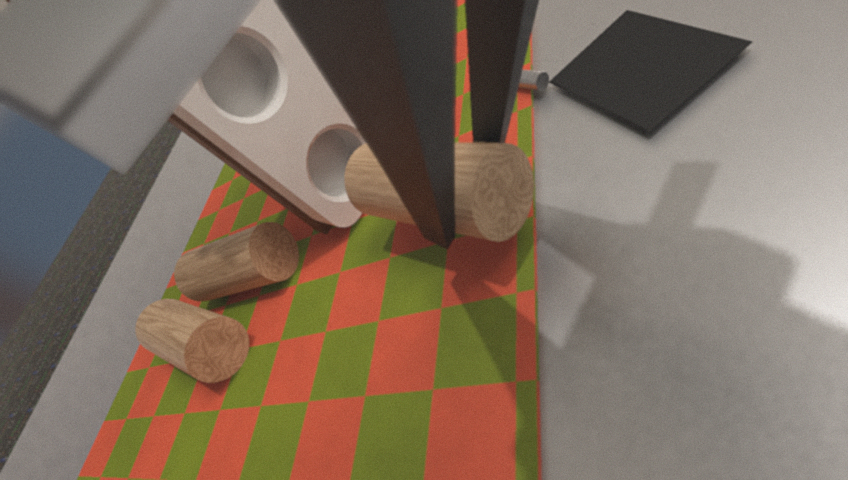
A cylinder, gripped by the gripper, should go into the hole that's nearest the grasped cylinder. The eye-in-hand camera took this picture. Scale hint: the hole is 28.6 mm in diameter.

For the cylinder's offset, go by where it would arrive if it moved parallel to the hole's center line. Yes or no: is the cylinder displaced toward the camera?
Yes
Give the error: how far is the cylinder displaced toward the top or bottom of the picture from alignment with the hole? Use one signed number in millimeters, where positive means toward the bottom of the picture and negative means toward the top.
+4.4 mm
